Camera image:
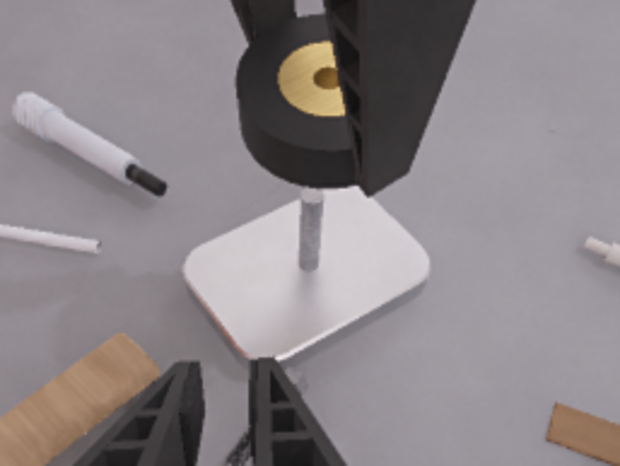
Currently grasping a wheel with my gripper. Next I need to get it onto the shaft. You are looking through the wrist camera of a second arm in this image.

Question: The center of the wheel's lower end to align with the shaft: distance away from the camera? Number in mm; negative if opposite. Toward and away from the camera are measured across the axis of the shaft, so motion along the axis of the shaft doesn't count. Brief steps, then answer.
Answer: Bottom at (325, 123), shaft at (312, 194)
Gap along the axis ≈ 28.2 mm
Pushed straight on, it lands at (320, 204)
Its miss has a component of 9.0 px closer to the camera
Scale that way ≈ 2.34 px/mm
Offset = 9.0 / 2.34 = 3.8 mm
So: 3.8

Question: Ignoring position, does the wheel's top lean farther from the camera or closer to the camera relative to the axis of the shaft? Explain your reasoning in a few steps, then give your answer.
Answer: If it were straight, the wheel would be seen about 53° from end-on
It's seen about 46° from end-on
Its top leans 53 - 46 = 7° closer to the camera, so its bottom points farther from the camera
So: Closer

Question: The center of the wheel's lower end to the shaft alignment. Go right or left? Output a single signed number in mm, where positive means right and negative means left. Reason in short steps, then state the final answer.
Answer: Bottom at (325, 123), shaft at (312, 194)
Gap along the axis ≈ 28.2 mm
Pushed straight on, it lands at (320, 204)
Its miss has a component of 8.3 px right
Scale that way ≈ 3.26 px/mm
Offset = 8.3 / 3.26 = 2.5 mm
So: -2.5
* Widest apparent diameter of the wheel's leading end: 171 px
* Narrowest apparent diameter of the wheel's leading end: 130 px
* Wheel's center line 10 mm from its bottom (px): (327, 91)
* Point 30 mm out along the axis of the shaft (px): (317, 106)
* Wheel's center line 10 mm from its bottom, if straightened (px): (328, 87)
